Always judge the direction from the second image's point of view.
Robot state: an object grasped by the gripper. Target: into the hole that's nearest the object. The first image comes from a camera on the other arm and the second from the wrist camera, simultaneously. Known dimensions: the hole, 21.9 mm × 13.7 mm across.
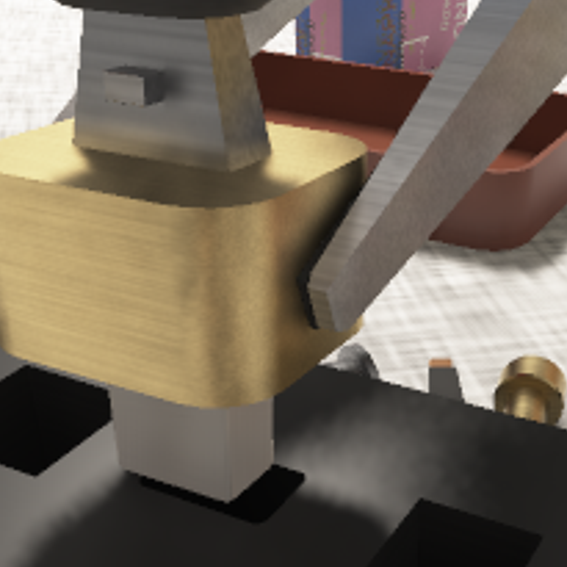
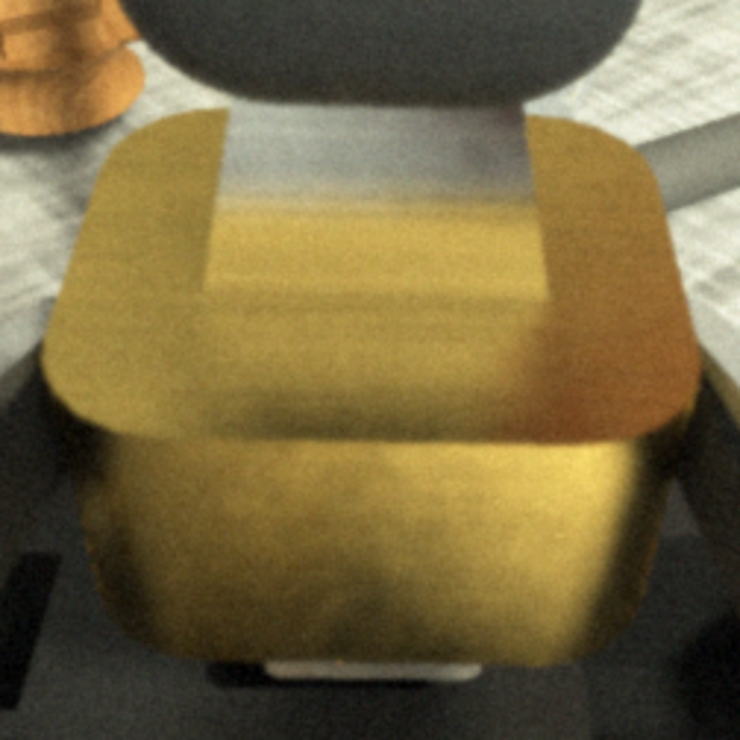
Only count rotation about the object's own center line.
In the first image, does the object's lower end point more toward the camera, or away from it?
away
